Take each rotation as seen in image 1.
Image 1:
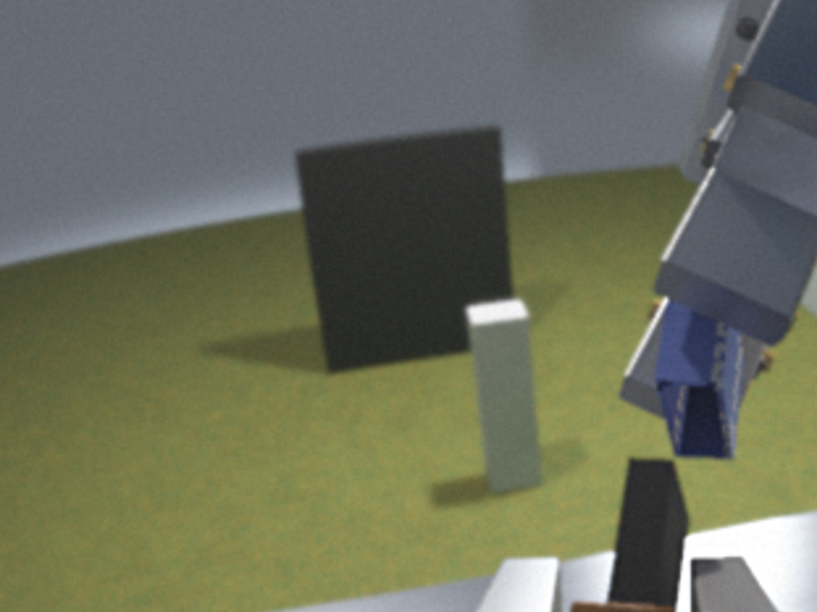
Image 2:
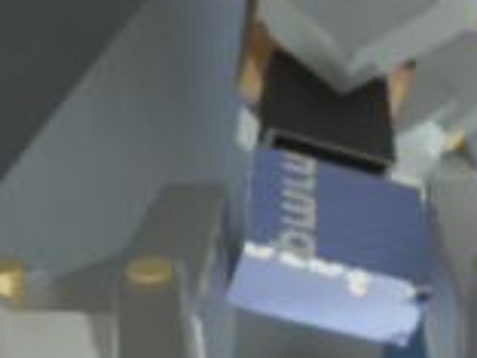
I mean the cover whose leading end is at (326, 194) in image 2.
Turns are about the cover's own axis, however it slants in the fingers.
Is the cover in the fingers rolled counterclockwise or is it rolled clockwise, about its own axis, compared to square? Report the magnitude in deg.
20 degrees counterclockwise
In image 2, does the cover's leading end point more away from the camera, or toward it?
away
